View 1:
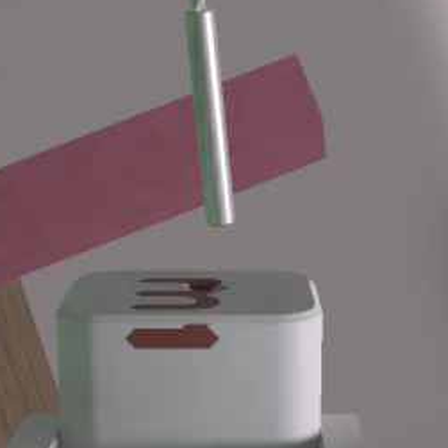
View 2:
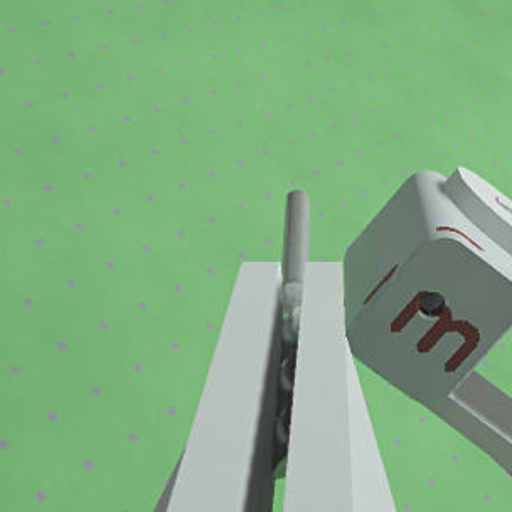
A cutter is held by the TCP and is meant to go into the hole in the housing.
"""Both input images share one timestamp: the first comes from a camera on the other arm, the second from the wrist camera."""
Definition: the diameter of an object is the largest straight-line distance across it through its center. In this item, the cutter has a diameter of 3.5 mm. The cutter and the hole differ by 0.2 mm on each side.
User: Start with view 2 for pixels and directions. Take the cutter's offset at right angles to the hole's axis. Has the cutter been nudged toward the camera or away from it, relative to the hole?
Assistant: Toward it
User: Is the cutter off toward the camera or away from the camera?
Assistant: toward the camera
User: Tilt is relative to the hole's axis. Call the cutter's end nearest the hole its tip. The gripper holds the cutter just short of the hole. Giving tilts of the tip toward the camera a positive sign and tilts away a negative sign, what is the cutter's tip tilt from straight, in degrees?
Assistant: +7.5°
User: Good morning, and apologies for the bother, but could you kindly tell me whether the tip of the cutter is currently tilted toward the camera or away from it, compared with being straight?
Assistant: Toward
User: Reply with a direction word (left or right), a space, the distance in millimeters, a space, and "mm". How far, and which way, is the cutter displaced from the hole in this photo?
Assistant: left 18 mm
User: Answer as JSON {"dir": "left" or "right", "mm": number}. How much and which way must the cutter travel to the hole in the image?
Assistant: {"dir": "right", "mm": 18}
